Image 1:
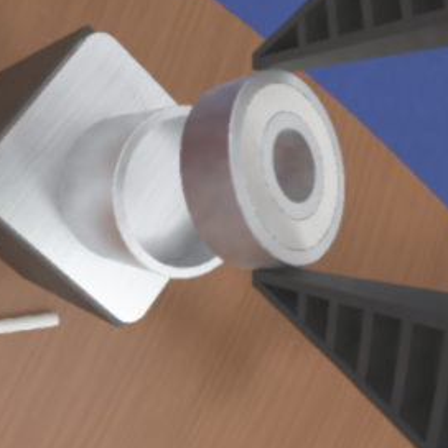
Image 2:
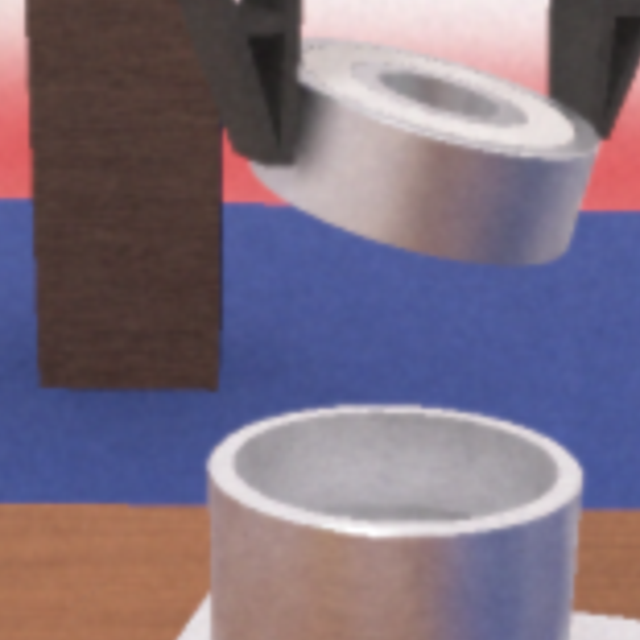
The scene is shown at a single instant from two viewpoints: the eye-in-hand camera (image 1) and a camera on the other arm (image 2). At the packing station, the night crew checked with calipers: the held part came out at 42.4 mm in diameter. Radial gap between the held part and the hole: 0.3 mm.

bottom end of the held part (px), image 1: (245,175)
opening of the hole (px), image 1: (189,192)
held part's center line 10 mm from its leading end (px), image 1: (280,168)
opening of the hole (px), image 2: (395,463)
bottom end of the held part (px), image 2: (409,199)
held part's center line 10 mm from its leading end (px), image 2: (430,124)
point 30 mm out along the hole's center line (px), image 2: (404,237)
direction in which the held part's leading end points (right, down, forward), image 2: [-0.25, 0.86, 0.45]
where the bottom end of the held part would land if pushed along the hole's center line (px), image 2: (400,441)
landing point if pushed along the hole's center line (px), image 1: (168,174)
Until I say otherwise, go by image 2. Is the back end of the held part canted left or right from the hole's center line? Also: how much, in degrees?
right, 13°
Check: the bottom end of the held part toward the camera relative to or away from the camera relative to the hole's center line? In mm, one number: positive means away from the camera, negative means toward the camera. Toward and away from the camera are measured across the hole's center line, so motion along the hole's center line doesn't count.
8.8
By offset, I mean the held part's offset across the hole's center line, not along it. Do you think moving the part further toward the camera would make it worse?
No
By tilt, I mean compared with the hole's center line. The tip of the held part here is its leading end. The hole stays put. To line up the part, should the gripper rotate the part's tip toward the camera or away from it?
Rotate the tip 4° toward the camera.
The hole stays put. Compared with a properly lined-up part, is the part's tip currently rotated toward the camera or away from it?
The tip is rotated 4° away from the camera.
